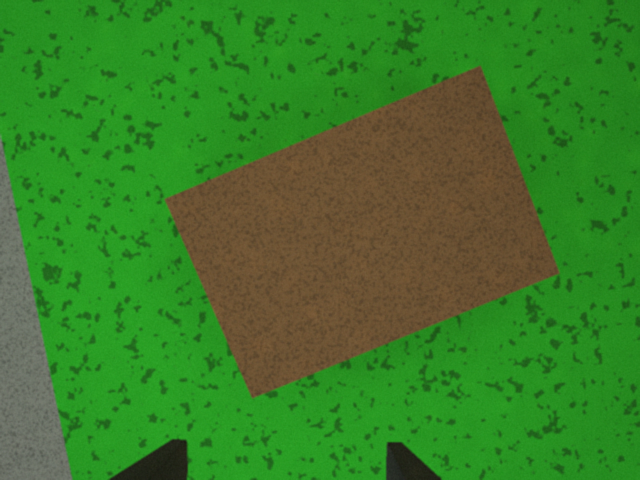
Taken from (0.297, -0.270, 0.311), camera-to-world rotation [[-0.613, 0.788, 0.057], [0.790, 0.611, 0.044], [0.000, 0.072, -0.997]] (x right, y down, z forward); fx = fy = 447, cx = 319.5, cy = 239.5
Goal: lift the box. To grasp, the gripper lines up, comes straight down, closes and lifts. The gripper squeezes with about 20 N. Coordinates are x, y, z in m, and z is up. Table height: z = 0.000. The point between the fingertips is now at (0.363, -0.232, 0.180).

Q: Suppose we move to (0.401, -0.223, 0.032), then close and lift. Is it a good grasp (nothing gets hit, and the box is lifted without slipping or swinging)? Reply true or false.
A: false

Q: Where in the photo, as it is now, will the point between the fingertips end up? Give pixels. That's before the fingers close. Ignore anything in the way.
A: (278, 381)

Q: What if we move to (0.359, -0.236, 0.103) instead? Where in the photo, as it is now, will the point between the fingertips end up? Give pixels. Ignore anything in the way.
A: (296, 356)

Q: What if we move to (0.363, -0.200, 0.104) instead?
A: (351, 408)

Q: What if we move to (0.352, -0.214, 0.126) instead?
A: (344, 392)

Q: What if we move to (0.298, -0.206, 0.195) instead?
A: (507, 362)
